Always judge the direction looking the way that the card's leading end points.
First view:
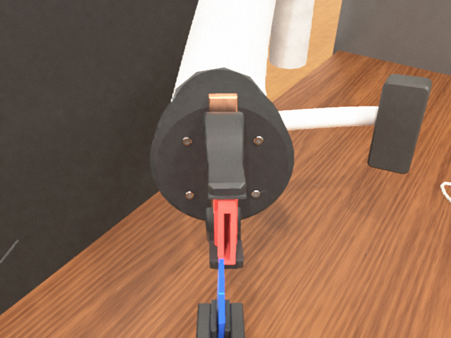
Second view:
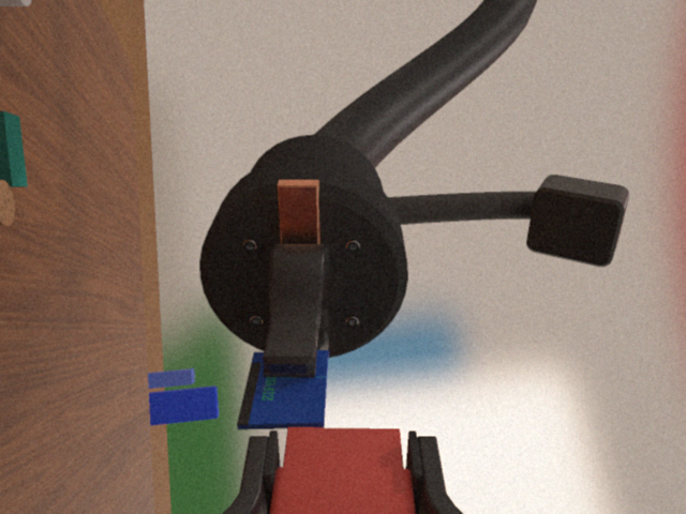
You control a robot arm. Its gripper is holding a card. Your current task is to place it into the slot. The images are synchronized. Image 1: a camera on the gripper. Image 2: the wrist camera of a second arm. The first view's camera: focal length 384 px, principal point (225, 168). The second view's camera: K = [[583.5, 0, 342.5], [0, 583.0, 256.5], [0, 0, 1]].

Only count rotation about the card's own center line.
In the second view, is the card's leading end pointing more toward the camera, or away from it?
Toward
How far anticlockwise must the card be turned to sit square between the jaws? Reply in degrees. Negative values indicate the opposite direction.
+3
